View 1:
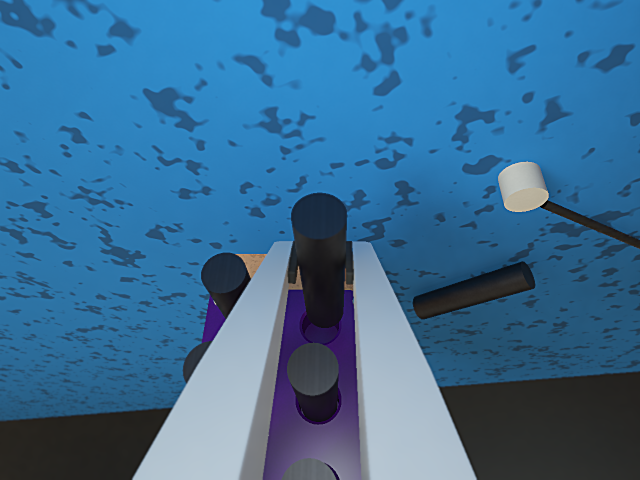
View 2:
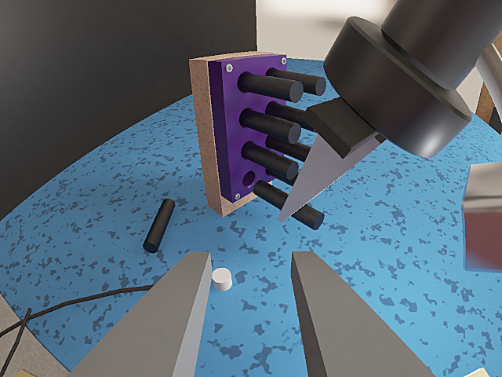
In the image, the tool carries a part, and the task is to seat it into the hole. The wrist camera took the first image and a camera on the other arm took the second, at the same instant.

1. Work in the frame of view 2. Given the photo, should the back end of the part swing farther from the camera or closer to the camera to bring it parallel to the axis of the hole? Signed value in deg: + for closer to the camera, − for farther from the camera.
1
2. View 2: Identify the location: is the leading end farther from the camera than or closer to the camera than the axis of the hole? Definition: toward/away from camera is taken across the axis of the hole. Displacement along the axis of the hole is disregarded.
closer
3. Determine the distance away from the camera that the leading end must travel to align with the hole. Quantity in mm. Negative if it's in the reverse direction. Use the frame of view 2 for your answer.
1
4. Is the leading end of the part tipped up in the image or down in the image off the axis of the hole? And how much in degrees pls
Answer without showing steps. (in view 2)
0 degrees
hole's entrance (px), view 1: x=320, y=324
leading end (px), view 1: x=324, y=310
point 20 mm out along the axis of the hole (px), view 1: x=318, y=307
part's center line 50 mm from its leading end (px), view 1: x=320, y=244
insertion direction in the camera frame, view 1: [0.03, 0.51, 0.86]
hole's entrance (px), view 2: x=249, y=179
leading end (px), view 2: x=258, y=187
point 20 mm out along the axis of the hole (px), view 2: x=265, y=187
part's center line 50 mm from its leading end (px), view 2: x=303, y=213
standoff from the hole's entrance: 14 mm
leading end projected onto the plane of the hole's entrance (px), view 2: x=247, y=181
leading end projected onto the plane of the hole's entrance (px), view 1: x=325, y=322
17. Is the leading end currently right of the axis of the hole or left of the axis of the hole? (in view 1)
right
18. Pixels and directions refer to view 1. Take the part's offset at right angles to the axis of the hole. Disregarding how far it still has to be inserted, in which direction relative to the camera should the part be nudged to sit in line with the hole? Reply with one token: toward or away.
toward
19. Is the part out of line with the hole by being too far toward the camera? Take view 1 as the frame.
No
